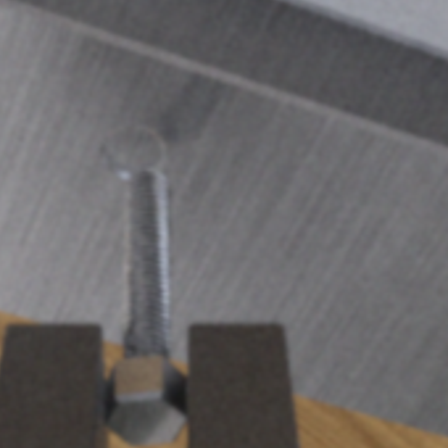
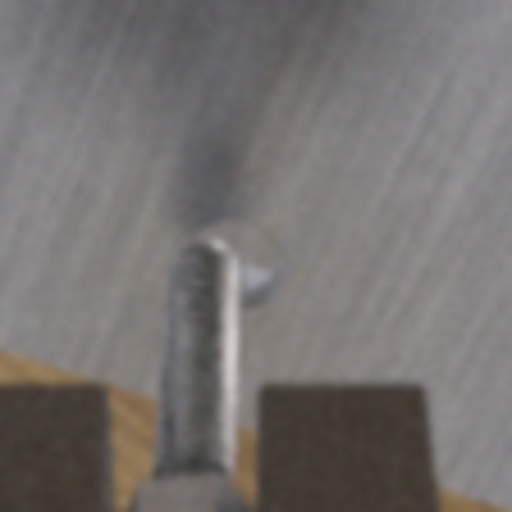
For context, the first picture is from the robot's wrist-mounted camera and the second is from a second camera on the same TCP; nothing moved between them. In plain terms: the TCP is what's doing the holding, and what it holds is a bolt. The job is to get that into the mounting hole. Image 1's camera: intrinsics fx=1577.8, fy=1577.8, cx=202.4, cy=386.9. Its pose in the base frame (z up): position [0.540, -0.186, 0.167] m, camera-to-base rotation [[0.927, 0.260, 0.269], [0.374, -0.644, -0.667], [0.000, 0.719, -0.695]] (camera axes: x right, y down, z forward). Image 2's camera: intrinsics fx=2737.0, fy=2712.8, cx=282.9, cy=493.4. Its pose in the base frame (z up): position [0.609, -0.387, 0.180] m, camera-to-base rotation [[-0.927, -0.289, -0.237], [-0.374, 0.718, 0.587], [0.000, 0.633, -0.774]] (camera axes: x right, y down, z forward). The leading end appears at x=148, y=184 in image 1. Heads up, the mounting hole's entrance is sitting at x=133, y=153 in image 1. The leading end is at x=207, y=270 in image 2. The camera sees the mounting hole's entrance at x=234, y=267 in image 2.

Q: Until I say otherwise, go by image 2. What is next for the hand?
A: Tilt the bolt's back end 3° away from the viewer, pivoting on its leading end. Shift the bolt 1.8 mm to the right and 1.8 mm away from the viewer. Then push it straight in.

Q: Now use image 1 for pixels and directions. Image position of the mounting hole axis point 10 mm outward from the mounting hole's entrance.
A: x=130, y=211

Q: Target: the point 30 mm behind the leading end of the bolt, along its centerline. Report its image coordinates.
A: x=145, y=391

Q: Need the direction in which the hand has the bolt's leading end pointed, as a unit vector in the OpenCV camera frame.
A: [-0.01, -0.76, 0.65]

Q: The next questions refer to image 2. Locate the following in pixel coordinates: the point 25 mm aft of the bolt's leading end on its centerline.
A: x=192, y=490

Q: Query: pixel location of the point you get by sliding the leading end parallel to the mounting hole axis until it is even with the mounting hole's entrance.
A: x=208, y=243

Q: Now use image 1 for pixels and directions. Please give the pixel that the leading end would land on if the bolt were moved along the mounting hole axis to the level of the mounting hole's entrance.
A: x=149, y=166

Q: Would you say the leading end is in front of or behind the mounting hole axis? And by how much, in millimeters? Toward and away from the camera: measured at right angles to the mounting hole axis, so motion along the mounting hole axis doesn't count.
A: behind, 1.8 mm

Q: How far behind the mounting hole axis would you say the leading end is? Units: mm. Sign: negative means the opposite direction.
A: +1.8

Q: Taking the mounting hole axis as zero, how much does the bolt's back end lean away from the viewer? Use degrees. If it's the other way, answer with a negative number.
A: +3

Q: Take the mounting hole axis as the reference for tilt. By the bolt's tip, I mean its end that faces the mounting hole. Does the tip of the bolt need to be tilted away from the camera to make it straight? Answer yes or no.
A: yes
